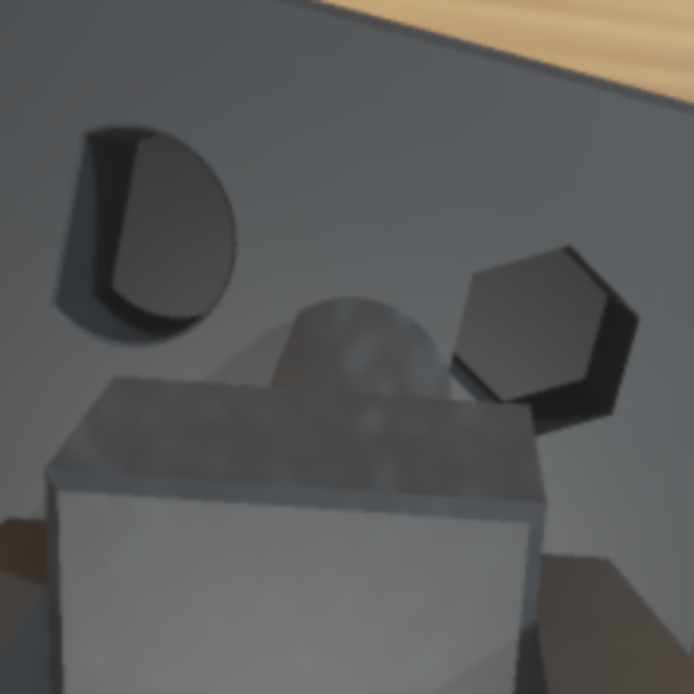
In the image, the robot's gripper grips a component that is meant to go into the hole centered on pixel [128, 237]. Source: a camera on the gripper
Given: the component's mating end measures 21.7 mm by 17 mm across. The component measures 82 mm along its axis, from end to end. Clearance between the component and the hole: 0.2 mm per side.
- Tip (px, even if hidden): [352, 396]
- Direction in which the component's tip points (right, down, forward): [0.00, -0.43, 0.90]

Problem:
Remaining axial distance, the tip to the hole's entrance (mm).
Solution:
Unclear from nearly end-on: probably 0 to 11 mm. A side view would settle it.
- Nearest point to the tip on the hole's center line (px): [125, 238]
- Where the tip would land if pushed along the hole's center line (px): [353, 393]

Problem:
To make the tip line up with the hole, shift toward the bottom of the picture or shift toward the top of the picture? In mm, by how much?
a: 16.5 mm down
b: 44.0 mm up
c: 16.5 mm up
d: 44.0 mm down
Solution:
c

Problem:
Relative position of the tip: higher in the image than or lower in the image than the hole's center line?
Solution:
Lower

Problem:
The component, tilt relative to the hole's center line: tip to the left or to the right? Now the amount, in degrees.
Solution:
Right, 1 degree

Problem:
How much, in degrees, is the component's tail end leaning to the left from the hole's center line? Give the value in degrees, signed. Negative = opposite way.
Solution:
1

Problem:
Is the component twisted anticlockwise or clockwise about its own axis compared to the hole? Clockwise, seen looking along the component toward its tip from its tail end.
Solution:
Anticlockwise

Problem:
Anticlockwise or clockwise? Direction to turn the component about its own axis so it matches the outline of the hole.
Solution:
Clockwise

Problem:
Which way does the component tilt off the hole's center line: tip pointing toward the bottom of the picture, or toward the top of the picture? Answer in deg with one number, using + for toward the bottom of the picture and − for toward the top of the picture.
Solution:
-7
